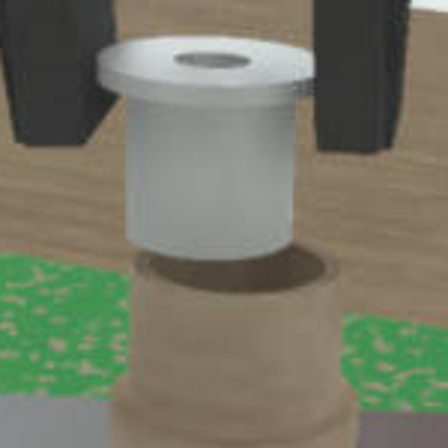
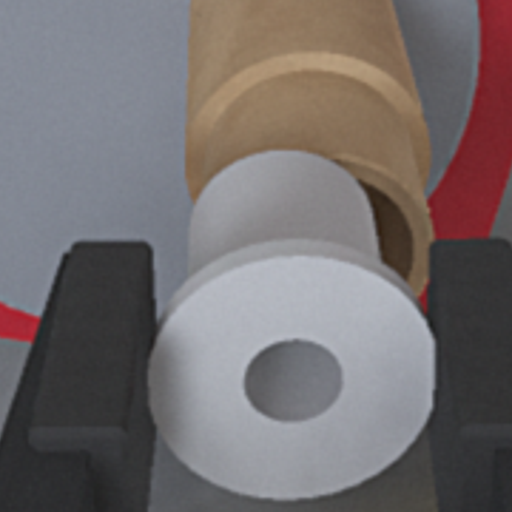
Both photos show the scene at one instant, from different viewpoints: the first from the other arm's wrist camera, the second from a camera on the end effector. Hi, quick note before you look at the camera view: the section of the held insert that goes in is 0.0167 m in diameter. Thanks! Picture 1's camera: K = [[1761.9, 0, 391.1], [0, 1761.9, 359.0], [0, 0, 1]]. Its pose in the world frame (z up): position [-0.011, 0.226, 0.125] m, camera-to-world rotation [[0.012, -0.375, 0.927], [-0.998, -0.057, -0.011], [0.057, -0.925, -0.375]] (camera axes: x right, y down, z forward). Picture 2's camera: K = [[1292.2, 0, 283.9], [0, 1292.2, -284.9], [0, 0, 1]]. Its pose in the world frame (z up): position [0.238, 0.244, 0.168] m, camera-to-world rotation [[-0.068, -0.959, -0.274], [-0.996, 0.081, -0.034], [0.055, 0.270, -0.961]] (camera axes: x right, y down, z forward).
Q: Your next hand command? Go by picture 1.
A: Shift the held insert 2.9 mm right and 4.6 mm toward the camera. Then slide it straight in.
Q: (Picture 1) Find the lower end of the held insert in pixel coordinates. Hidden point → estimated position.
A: [209, 234]
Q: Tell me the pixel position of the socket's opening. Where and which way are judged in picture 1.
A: [237, 263]
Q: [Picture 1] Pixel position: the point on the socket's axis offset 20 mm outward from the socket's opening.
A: [242, 67]
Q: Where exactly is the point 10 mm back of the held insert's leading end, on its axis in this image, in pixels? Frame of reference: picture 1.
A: [211, 139]
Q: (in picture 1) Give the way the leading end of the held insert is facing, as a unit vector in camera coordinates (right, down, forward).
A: [-0.06, 0.93, 0.37]
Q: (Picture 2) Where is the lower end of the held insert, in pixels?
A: [281, 231]
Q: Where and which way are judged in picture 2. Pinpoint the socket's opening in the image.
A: [319, 256]
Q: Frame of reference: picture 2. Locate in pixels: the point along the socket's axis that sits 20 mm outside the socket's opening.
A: [340, 428]
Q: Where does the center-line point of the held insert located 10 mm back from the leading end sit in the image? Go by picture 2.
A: [287, 308]
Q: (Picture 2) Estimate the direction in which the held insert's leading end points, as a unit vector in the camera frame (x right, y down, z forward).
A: [-0.05, -0.26, 0.96]
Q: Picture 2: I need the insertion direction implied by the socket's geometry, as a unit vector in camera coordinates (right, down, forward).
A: [-0.05, -0.27, 0.96]
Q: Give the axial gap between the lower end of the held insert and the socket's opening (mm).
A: 1.5
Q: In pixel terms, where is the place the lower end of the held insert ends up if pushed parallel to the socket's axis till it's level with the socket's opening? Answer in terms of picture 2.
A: [280, 220]
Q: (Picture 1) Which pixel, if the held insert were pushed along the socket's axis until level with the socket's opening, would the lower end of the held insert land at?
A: [209, 248]
